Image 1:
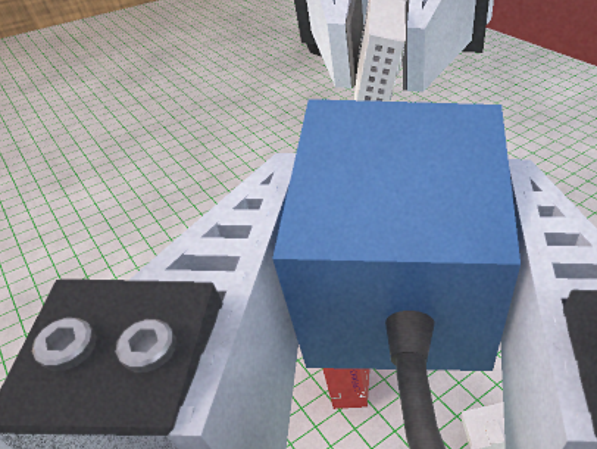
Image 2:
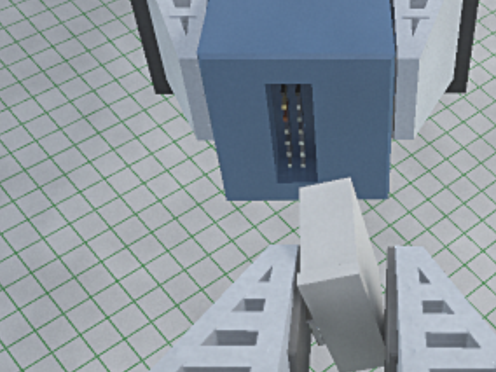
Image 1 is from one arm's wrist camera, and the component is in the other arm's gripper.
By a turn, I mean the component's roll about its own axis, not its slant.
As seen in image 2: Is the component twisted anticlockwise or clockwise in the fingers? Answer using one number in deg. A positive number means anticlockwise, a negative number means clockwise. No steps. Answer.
+13
